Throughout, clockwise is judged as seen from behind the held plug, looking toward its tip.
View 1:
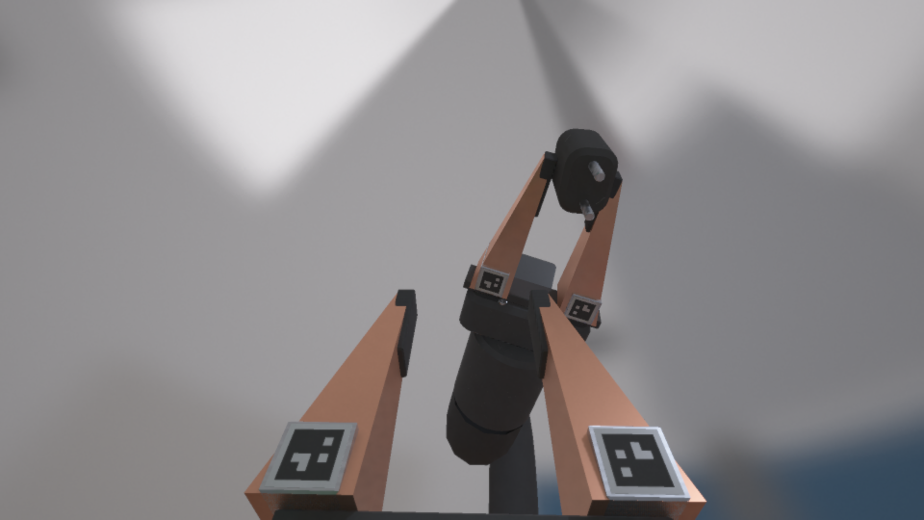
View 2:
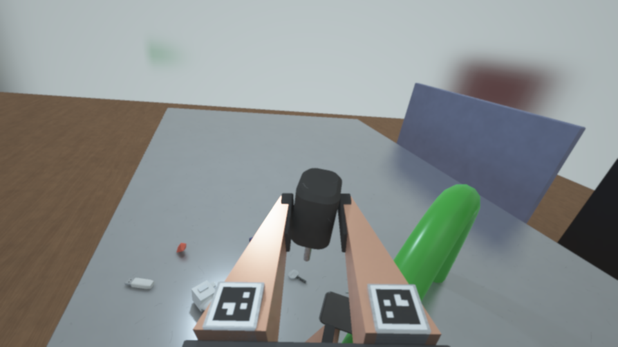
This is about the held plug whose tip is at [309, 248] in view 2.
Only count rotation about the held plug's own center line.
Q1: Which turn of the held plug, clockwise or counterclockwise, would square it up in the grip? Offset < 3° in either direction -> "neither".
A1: counterclockwise

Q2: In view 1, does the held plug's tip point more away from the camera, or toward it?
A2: toward

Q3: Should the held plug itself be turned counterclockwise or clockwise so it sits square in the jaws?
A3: counterclockwise
